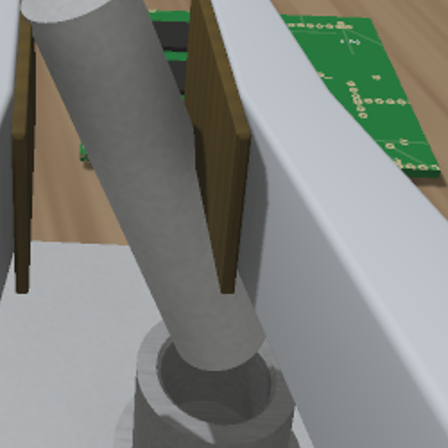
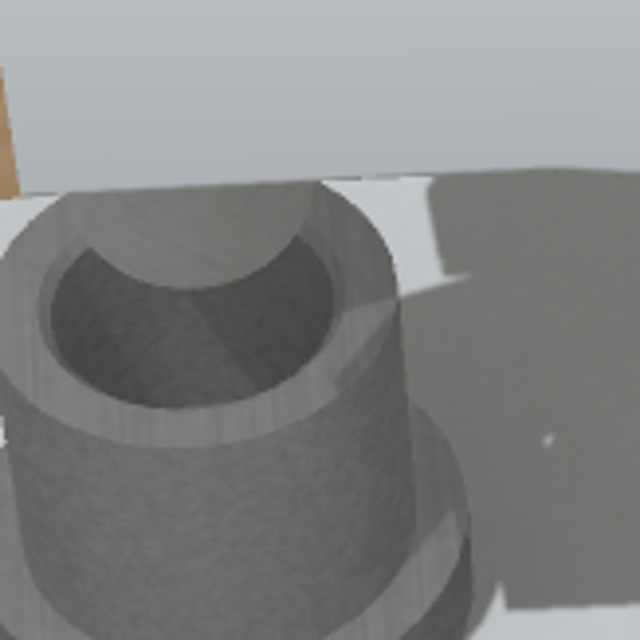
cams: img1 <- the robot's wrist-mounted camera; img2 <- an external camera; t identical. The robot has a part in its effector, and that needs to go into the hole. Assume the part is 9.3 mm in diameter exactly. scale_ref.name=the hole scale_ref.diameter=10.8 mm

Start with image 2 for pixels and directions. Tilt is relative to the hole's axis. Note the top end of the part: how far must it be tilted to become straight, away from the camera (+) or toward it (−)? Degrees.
21°
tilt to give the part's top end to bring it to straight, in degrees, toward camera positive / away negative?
-21°
